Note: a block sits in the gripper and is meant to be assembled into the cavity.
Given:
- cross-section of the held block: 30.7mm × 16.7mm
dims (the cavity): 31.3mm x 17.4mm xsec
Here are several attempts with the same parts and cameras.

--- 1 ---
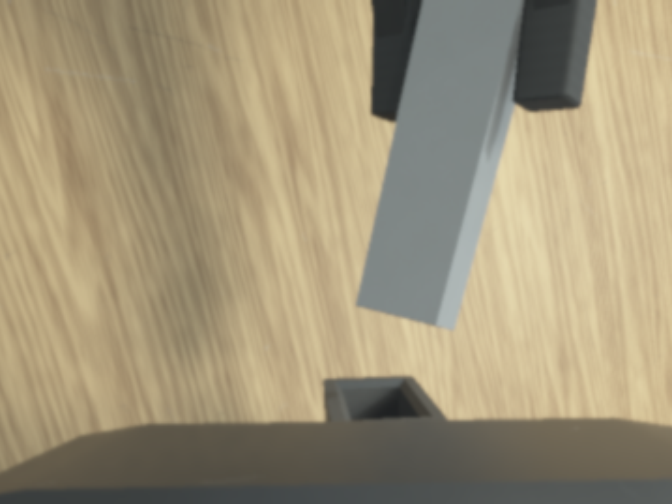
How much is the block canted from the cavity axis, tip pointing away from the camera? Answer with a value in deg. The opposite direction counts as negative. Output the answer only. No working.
-8.4
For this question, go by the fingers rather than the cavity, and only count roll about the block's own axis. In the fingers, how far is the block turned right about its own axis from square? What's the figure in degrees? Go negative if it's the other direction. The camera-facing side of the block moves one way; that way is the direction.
19.4
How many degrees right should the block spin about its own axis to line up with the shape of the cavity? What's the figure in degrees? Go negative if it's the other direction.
24.8
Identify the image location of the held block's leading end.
[410, 319]
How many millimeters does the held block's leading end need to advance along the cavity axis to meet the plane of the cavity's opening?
22.9 mm

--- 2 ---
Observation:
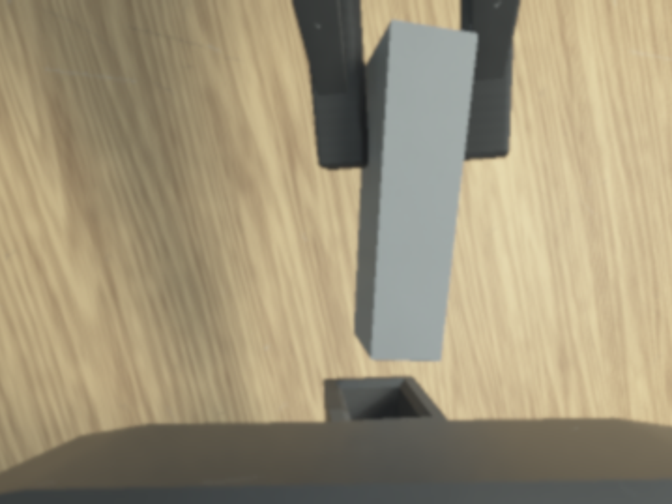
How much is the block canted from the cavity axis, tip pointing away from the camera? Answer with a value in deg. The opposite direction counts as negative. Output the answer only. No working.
0.0
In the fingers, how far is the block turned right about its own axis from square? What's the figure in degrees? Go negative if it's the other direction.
20.5
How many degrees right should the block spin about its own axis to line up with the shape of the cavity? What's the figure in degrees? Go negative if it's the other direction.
-1.4
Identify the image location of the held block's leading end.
[393, 346]
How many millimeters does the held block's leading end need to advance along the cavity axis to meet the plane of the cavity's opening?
13.6 mm

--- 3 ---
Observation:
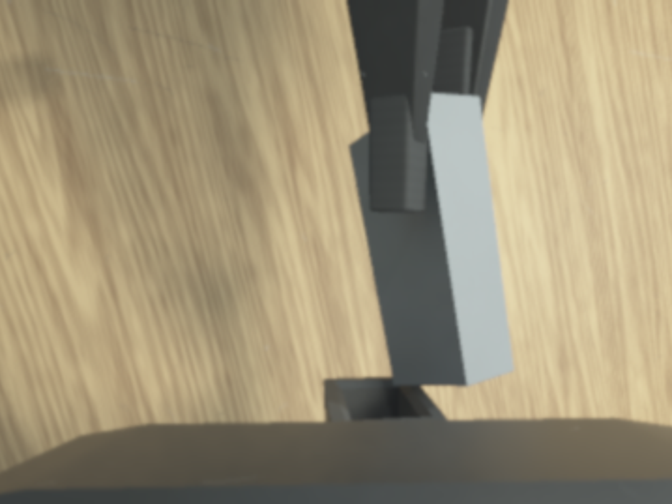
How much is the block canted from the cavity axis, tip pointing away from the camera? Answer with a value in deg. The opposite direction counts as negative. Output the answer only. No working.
-6.8
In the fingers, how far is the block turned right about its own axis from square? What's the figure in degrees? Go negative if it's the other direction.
-27.7
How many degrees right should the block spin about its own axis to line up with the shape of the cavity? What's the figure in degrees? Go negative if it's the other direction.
-26.6
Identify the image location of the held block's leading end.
[450, 378]
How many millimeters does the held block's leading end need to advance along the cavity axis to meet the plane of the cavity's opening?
4.2 mm

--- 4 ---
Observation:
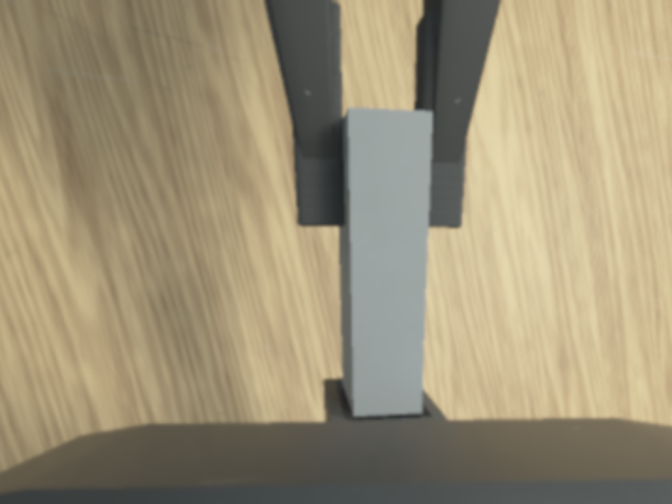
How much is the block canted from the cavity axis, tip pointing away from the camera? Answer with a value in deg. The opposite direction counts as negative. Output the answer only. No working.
0.0
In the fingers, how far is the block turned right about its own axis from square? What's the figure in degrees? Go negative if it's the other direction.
0.0
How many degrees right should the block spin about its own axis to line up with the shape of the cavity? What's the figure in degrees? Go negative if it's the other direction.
0.0
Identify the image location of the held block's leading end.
[378, 396]
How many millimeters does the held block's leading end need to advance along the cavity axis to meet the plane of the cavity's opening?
0.2 mm

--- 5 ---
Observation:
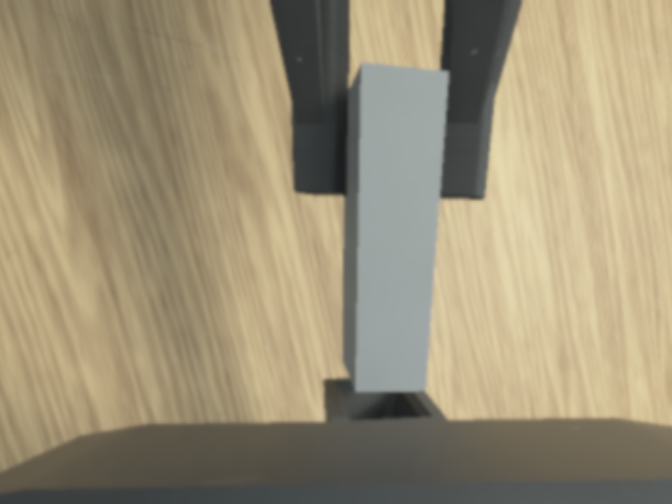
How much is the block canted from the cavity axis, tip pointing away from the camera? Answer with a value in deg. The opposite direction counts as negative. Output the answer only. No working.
-0.3
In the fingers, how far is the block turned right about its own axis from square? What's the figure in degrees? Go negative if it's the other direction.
27.5
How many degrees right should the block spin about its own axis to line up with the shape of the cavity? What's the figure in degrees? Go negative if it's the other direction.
-0.7
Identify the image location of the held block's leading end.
[380, 375]
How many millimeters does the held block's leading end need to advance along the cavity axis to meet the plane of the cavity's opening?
6.6 mm

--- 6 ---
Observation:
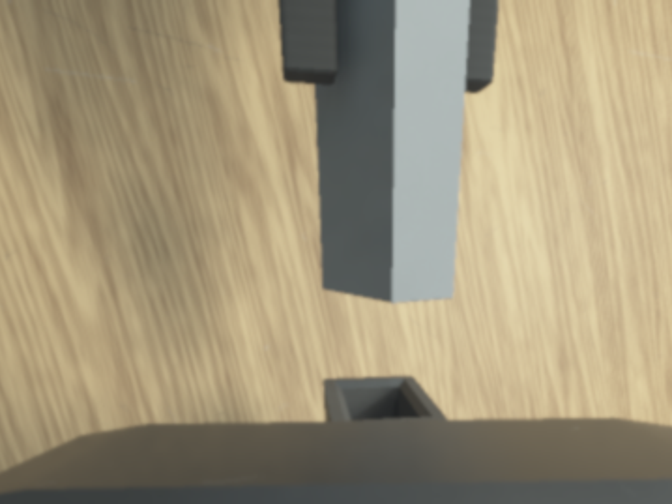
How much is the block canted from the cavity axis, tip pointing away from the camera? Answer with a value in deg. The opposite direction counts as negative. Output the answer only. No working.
0.0
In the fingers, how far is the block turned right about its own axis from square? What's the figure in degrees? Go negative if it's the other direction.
25.0
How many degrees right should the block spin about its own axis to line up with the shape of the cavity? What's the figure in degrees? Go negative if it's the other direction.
-25.0
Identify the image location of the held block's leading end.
[383, 293]
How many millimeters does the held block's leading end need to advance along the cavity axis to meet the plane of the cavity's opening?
27.4 mm

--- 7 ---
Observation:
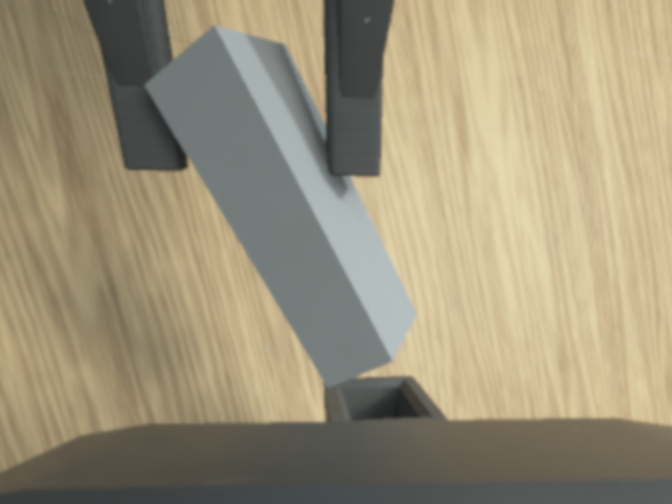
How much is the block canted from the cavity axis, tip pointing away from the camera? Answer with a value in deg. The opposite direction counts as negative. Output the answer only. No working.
3.3
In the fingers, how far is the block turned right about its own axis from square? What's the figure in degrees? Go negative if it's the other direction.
-24.7
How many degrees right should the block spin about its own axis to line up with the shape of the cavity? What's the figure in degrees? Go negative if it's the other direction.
24.4
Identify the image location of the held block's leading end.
[376, 348]
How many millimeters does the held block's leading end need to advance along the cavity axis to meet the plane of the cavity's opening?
15.1 mm

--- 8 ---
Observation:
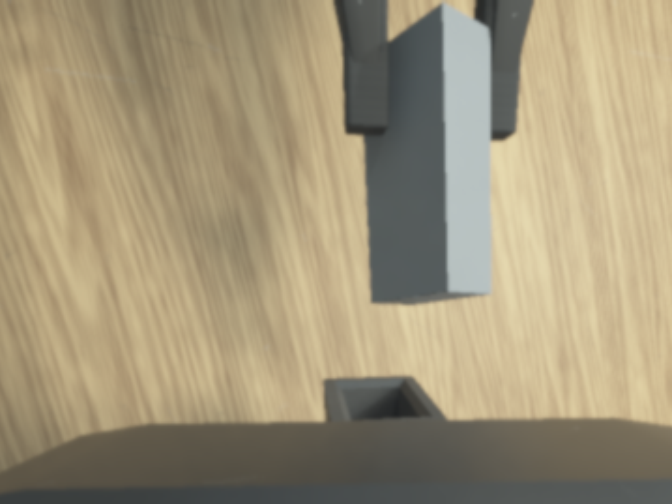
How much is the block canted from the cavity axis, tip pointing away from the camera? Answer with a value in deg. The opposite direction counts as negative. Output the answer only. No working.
-12.4
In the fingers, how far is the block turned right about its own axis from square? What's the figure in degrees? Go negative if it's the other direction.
30.9
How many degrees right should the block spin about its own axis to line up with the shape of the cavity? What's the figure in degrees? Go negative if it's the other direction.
-31.0
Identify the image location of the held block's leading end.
[428, 299]
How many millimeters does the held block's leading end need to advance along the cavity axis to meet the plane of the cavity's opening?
23.6 mm
